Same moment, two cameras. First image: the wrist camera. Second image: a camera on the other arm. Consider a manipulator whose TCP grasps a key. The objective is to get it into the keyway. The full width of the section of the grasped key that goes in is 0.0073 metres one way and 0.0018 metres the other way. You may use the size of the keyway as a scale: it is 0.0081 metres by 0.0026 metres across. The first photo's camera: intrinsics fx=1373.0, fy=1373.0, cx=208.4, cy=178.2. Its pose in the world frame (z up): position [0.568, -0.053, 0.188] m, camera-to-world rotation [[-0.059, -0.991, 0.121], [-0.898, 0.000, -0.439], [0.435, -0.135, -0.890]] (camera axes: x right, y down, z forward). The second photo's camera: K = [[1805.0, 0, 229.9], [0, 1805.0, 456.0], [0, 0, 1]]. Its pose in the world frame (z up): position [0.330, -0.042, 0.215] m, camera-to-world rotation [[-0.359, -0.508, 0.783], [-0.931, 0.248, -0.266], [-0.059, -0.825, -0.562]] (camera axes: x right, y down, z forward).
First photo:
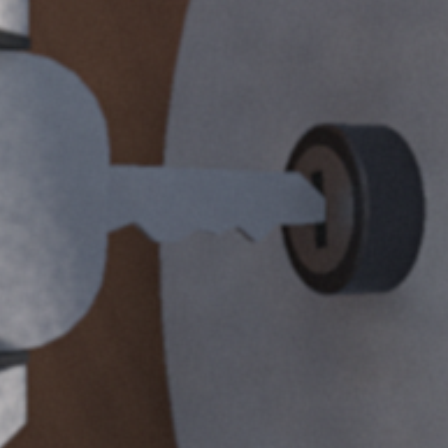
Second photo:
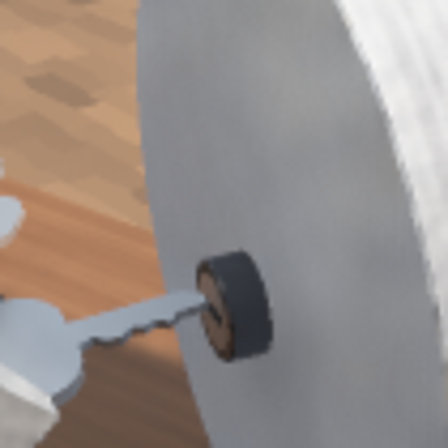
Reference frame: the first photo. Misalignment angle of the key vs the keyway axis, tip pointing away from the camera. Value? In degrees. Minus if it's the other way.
-5

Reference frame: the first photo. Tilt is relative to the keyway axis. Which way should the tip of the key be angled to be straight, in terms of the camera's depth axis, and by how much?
Away from the camera, 5°

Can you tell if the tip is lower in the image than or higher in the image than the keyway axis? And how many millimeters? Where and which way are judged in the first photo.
0 mm

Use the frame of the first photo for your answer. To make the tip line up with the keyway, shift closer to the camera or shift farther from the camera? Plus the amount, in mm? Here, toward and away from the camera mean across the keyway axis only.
Farther, 2 mm

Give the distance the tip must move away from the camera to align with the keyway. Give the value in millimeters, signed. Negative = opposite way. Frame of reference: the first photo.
2

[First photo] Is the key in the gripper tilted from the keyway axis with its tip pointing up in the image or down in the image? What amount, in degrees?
Down, 2 deg

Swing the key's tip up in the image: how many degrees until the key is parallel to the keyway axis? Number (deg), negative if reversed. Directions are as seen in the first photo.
2

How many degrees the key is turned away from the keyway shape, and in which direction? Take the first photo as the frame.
7° clockwise
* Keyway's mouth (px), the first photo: (319, 209)
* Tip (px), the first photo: (321, 209)
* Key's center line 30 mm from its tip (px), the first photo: (34, 201)
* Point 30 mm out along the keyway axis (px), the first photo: (46, 212)
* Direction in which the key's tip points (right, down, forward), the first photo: [0.93, 0.03, 0.36]
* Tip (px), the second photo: (206, 301)
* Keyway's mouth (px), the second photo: (213, 311)
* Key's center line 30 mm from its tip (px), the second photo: (34, 351)
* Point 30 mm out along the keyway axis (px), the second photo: (42, 353)
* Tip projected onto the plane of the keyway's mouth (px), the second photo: (213, 300)
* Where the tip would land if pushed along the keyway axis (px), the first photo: (331, 209)

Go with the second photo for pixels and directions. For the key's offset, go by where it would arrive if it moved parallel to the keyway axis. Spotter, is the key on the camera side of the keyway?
Yes
